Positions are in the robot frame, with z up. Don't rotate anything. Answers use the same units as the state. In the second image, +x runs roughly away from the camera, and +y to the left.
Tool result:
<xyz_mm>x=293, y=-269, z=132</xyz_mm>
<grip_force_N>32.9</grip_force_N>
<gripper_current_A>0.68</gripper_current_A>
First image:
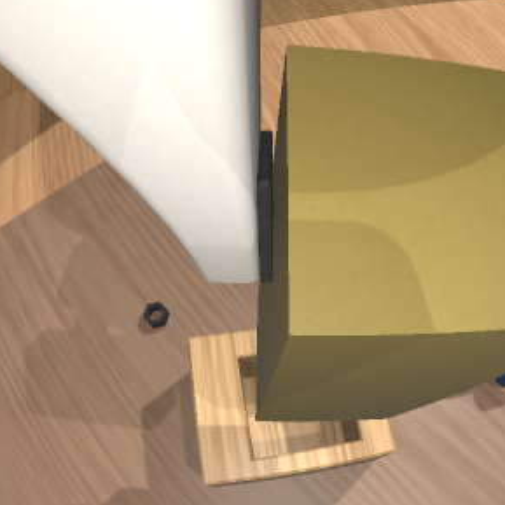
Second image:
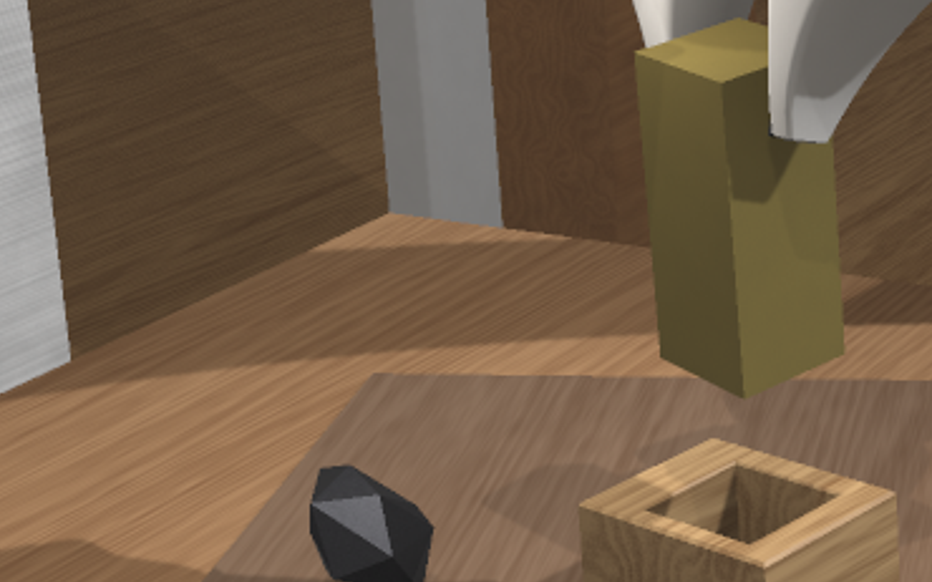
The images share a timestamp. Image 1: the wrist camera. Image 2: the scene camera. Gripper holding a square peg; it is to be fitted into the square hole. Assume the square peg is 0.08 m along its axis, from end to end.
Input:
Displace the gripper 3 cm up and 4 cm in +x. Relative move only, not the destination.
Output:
x=40, y=0, z=30
